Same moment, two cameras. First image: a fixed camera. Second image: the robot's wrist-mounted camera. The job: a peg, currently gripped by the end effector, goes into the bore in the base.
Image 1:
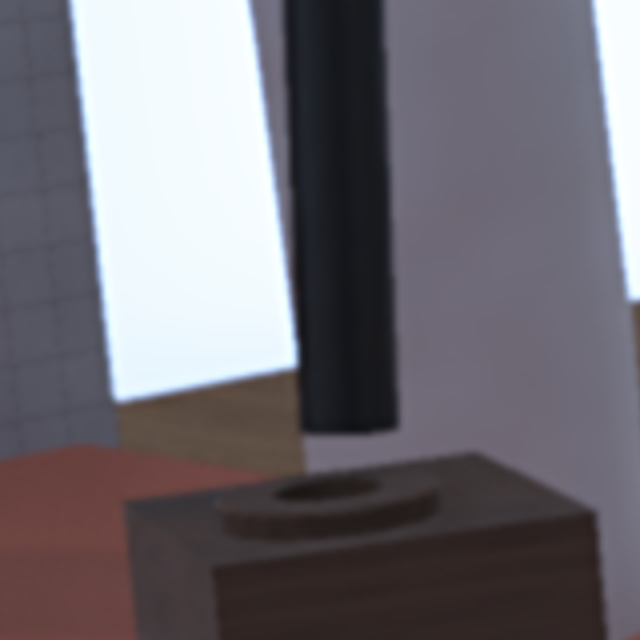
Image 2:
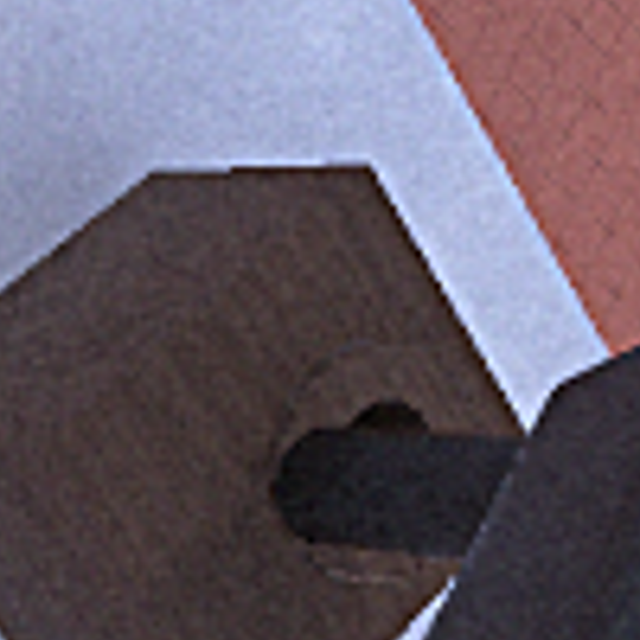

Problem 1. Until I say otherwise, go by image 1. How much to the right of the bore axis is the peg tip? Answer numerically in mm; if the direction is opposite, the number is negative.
2.9
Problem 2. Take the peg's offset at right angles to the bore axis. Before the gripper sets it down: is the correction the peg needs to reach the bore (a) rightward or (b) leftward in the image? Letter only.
b
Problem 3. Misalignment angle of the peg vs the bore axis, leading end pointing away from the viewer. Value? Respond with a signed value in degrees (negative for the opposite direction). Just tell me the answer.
-1
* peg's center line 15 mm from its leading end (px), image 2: (414, 492)
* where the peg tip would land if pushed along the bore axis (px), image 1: (353, 471)
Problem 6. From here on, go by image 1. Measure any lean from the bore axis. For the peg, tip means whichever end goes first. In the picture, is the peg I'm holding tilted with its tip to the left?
Yes
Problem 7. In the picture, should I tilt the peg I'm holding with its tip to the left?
No
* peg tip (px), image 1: (349, 429)
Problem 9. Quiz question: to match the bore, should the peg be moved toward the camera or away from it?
Toward it
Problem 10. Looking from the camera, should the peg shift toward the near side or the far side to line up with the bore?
Near side
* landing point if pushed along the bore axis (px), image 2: (299, 480)
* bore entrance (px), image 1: (328, 490)
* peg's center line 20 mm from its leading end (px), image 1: (342, 245)
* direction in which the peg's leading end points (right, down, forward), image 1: [0.03, 0.99, 0.16]
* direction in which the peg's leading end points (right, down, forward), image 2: [-0.66, 0.13, 0.74]
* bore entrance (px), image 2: (386, 460)
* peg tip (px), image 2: (326, 484)
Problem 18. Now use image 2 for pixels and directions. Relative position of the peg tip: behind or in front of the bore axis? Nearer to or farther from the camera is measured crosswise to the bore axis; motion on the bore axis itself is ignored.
in front
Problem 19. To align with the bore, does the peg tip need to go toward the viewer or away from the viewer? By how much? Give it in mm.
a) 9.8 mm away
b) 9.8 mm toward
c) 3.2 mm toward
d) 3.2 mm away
a
